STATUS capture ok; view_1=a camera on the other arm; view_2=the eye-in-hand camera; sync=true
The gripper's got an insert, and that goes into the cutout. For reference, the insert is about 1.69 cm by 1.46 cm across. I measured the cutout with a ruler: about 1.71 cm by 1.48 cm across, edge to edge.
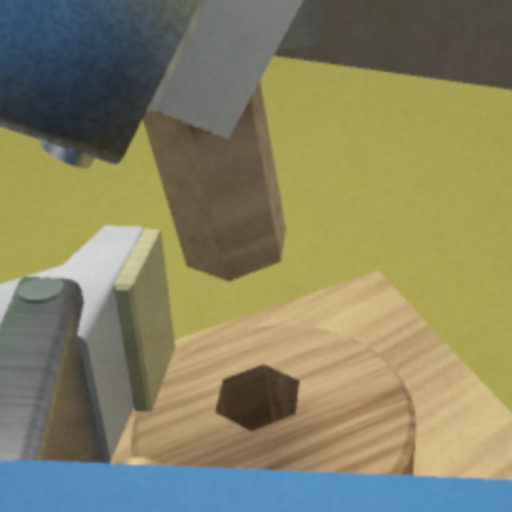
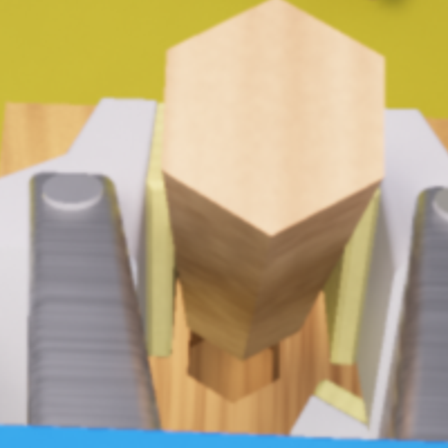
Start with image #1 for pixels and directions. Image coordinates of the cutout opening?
(258, 396)
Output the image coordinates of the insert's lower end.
(237, 247)
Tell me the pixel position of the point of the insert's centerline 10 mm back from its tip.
(224, 192)
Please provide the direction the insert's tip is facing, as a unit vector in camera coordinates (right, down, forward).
[0.09, 0.73, 0.68]
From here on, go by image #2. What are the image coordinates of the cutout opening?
(234, 350)
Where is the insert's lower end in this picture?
(243, 297)
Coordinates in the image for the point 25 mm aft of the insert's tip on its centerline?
(250, 254)
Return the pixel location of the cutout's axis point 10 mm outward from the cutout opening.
(236, 337)
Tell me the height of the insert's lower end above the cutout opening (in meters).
0.0340
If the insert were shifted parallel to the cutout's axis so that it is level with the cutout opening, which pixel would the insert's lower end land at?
(234, 350)
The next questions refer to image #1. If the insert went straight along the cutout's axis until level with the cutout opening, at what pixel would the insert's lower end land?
(258, 396)
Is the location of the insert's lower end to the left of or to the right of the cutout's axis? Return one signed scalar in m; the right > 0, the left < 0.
0.0000
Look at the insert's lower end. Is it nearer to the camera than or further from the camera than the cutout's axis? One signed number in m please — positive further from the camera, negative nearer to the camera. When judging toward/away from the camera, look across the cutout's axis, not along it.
-0.0001
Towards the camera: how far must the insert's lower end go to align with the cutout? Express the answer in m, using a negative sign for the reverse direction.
-0.0001
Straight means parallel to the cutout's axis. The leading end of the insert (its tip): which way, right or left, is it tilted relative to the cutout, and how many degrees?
Right, 4°
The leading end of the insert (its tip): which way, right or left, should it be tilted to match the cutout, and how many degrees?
Left, 4°
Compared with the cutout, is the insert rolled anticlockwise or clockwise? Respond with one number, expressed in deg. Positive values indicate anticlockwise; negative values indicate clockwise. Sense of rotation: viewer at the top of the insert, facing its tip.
0
